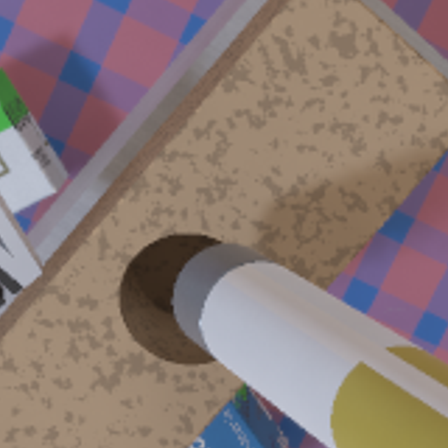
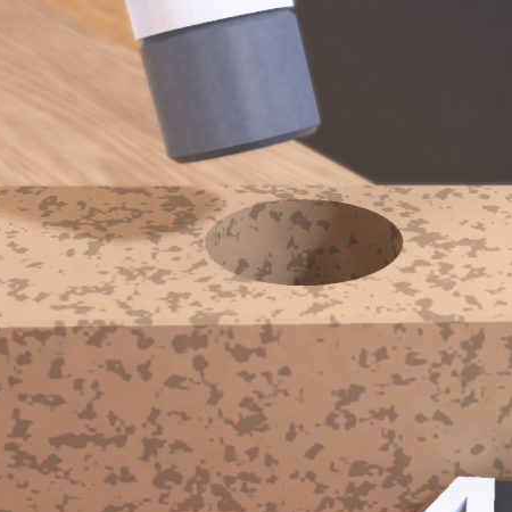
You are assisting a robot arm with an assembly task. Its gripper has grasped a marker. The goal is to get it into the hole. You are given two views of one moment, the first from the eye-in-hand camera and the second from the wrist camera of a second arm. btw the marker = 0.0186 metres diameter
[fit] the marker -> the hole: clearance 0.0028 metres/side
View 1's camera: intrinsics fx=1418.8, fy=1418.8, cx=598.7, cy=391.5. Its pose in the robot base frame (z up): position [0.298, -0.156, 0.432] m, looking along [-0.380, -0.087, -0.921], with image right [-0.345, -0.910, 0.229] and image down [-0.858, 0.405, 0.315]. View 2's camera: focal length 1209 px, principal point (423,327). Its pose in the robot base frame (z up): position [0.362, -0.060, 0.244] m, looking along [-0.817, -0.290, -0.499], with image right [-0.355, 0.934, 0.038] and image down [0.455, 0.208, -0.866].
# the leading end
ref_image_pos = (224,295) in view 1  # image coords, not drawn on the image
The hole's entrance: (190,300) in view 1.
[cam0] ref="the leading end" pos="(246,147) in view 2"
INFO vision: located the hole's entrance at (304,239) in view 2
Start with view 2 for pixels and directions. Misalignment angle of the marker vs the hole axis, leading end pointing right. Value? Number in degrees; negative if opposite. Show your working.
Leading end at (246,147)
10 mm back along its center line: (225,63)
If it were straight, that would be at (243,65)
The difference has a component of 18.7 px left
At about 8.72 px/mm, that's 18.7 / 8.72 = 2.1 mm
Its back end leans asin(2.1 / 10) = 12° that way, so its leading end points right
Answer: 12

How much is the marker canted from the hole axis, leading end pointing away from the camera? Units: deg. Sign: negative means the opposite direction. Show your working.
If it were straight, the marker would be seen about 68° from end-on
It's seen about 86° from end-on
Its back end leans 86 - 68 = 18° farther from the camera, so its leading end points closer to the camera
Answer: -18

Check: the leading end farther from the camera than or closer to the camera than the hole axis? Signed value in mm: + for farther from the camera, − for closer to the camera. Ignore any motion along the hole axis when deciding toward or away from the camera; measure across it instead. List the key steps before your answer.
View 2: leading end at (246,147), hole at (304,239)
View 1: leading end at (224,295), hole at (190,300)
Let g be the gap along the axis, d the offset away from view 2's camera, and s the offset to the right in view 2
s ≈ -6.7 mm
In view 2 it looks 11.0 mm out along the axis: 0.9 g + 0.44 d + 0.01 s = 11.0
In view 1 it looks 5.4 mm across the axis (right is positive): 0.87 d - 0.49 s = 5.4
Solving: g = 11.1 mm, d = 2.4 mm
Answer: 2.4
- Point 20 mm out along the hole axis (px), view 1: (185,331)
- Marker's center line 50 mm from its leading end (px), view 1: (352,382)
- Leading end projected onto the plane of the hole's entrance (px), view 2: (249,231)
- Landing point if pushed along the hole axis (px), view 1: (225,279)

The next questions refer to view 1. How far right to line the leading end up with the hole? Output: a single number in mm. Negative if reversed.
-6.3

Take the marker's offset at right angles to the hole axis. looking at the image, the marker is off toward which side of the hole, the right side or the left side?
the right side
